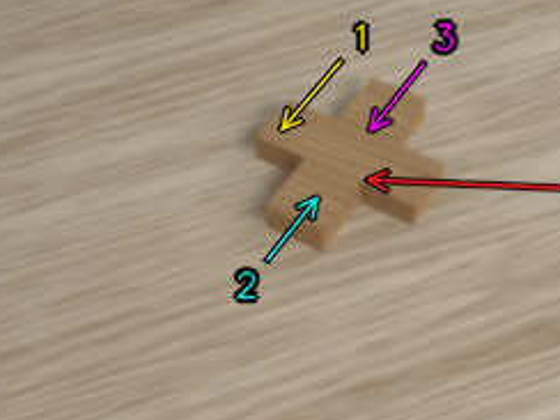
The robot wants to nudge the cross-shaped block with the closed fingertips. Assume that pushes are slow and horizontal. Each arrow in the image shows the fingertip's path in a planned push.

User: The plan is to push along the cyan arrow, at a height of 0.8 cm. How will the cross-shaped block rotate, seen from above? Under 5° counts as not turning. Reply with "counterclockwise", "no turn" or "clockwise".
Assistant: no turn
